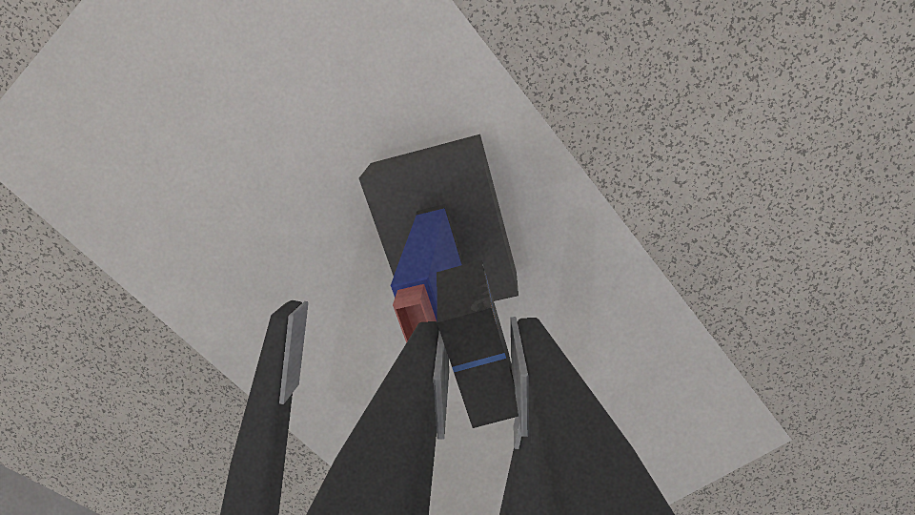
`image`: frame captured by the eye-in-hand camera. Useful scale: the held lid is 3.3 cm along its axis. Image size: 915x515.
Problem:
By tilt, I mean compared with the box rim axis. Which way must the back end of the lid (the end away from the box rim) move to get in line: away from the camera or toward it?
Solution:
Away from the camera

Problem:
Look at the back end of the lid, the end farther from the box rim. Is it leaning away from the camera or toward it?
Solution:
Toward it

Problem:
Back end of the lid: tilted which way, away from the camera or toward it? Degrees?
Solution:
Toward the camera, 3°

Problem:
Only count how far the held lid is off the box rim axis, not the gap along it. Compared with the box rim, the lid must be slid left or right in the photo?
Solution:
Left

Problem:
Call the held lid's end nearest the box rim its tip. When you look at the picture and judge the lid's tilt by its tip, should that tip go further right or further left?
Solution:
The tip should go further right.

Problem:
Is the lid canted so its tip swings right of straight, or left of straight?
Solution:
Left

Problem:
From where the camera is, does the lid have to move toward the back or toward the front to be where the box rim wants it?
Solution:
back

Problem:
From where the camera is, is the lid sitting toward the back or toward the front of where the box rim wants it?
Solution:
front

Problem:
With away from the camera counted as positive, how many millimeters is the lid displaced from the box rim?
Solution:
-14.7 mm

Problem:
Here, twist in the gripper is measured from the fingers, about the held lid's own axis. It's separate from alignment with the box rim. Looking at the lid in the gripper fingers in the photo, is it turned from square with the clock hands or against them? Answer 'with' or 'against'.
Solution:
against

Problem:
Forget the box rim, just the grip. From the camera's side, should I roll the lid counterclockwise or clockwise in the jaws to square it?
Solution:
clockwise
